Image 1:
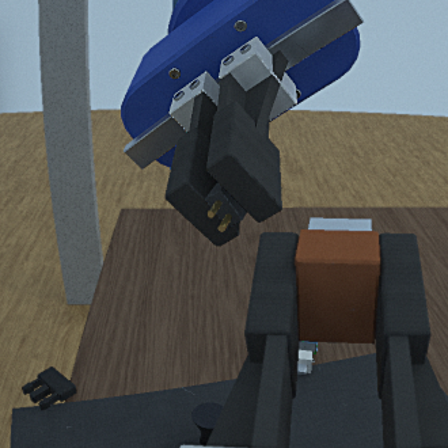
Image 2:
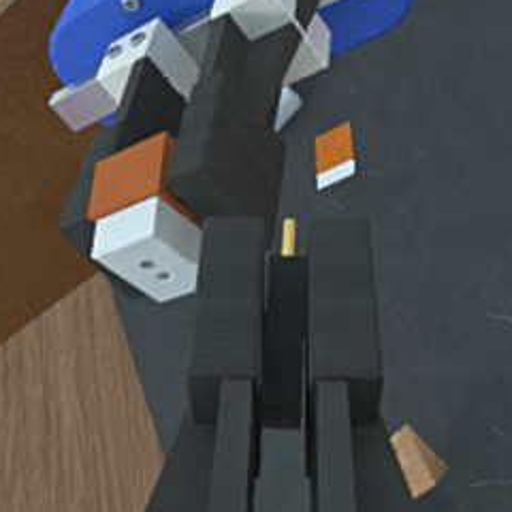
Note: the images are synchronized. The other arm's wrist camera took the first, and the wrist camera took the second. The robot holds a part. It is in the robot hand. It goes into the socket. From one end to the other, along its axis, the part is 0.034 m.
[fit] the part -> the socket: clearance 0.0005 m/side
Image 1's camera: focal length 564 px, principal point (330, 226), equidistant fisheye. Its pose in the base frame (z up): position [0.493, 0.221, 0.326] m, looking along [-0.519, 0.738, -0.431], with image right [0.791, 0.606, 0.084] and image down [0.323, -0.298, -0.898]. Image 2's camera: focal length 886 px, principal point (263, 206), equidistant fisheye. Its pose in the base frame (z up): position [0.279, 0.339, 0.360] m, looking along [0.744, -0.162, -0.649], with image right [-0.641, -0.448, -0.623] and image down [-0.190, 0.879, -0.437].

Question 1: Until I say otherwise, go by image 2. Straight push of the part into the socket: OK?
Not yet. Tilt the part's rear end 3 deg closer to the camera, pivoting on its tip. Twist it 33 deg counterclockwise, as seen from its rear end. Shift the part 23.9 mm left and 25.9 mm farther from the camera. Then slide it straight in.
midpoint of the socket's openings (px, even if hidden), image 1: (340, 252)
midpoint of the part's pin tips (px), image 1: (216, 221)
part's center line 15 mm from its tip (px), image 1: (229, 200)
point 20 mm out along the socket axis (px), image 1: (342, 219)
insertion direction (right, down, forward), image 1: [-0.05, 0.46, -0.89]
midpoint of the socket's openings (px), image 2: (156, 271)
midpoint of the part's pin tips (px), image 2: (289, 230)
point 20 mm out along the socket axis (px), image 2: (147, 362)
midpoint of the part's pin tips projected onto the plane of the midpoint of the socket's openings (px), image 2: (290, 202)
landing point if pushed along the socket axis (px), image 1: (211, 231)
